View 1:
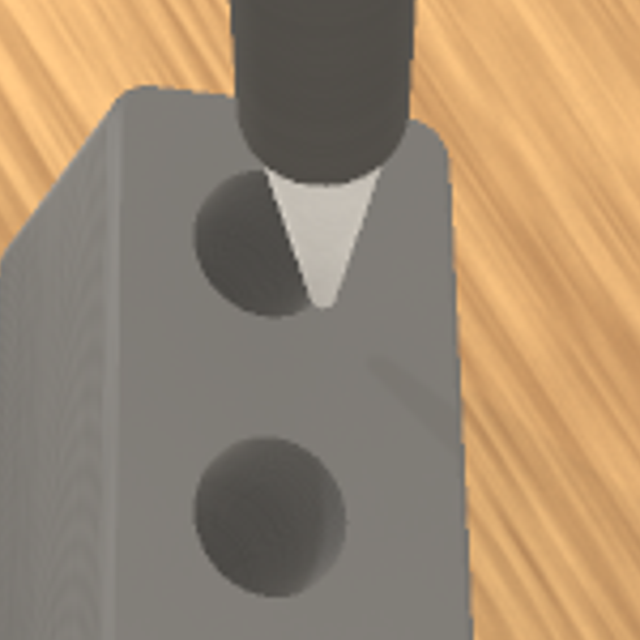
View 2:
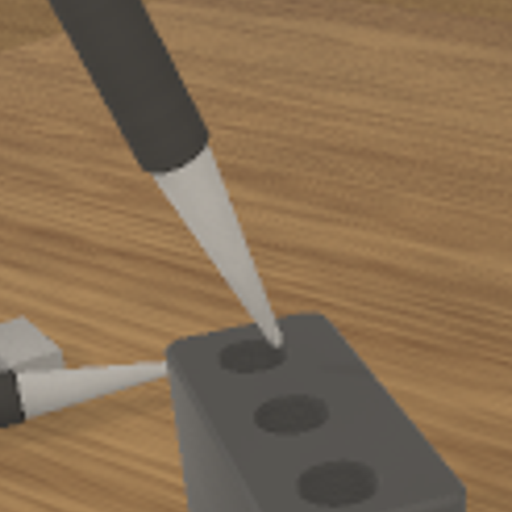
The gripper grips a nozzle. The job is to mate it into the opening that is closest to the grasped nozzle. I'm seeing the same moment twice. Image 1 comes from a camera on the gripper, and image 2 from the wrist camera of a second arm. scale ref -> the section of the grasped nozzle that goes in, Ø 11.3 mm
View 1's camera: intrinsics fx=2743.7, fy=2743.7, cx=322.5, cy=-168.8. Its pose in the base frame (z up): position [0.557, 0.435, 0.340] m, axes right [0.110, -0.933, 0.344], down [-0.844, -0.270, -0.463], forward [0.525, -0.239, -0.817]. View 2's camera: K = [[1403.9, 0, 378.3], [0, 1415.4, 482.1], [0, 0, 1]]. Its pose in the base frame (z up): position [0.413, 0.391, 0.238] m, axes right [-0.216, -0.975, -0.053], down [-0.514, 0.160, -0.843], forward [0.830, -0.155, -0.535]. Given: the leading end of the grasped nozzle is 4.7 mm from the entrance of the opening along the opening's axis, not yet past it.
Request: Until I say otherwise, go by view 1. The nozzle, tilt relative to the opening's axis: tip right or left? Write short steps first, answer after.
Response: Tip at (323,296)
50 mm back along its center line: (323,65)
If it were straight, that would be at (550,80)
The difference has a component of 215.1 px left
At about 12.52 px/mm, that's 215.1 / 12.52 = 17.2 mm
Its top leans asin(17.2 / 50) = 20° that way, so its tip points right
Answer: Right

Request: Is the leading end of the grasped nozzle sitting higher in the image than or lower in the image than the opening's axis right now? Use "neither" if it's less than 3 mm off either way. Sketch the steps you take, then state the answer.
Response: Tip at (323,296), opening at (267,243)
Gap along the axis ≈ 4.7 mm
Pushed straight in, it lands at (305,313)
Its miss has a component of 65.1 px down in the image
Scale that way ≈ 10.32 px/mm
Offset = 65.1 / 10.32 = 6.3 mm
Answer: Lower

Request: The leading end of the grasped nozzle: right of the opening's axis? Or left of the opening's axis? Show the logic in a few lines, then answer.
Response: Tip at (323,296), opening at (267,243)
Gap along the axis ≈ 4.7 mm
Pushed straight in, it lands at (305,313)
Its miss has a component of 38.8 px right
Scale that way ≈ 10.33 px/mm
Offset = 38.8 / 10.33 = 3.8 mm
Answer: Right
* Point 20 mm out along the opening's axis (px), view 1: (342,164)
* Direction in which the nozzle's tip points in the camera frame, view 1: [0.00, 0.49, 0.87]
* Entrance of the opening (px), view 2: (252,355)
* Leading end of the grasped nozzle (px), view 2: (277,343)
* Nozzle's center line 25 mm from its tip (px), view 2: (220,234)
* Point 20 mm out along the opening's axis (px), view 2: (242,259)
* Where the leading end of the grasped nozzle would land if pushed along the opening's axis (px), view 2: (280,365)
